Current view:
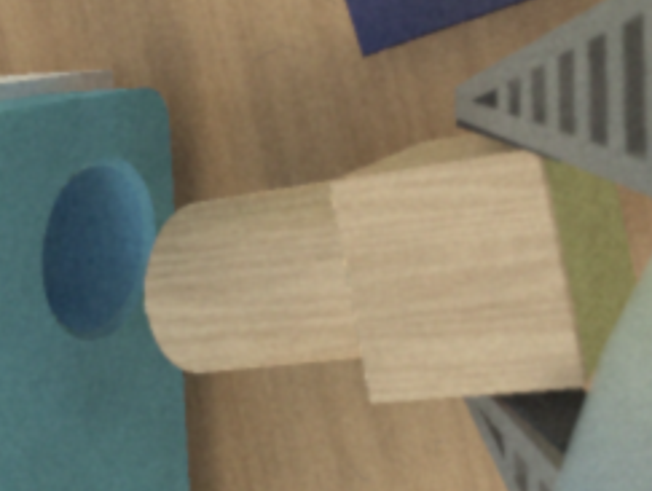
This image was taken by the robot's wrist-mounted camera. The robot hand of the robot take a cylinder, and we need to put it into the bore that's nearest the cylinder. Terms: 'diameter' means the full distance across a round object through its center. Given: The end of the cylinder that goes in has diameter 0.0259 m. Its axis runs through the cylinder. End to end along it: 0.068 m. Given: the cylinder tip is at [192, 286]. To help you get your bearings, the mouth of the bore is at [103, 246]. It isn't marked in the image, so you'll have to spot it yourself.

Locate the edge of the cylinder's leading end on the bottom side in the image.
[192, 359]
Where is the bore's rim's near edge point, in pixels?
[49, 245]
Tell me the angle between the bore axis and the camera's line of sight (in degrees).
54°
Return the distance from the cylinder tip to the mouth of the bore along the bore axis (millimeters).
16 mm
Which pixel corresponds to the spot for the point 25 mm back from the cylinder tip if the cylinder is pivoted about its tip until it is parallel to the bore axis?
[338, 284]
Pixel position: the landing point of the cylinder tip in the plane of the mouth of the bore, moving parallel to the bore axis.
[107, 287]
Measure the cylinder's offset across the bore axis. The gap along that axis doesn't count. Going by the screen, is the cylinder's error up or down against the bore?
The error is down on the screen.
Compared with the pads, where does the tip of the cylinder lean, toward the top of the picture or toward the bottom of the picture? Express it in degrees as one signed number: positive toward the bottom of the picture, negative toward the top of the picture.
+11
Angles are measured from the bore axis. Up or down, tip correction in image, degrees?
Up 5°
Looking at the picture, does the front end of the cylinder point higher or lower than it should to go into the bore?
lower
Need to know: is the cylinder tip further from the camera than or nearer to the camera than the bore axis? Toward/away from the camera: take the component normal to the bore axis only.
further
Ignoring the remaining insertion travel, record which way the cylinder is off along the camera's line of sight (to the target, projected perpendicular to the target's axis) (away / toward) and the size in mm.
Away, 2 mm
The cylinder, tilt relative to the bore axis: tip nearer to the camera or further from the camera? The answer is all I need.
further
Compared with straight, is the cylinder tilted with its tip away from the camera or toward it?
It's tilted with its tip away from the camera.
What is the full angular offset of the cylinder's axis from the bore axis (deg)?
10°
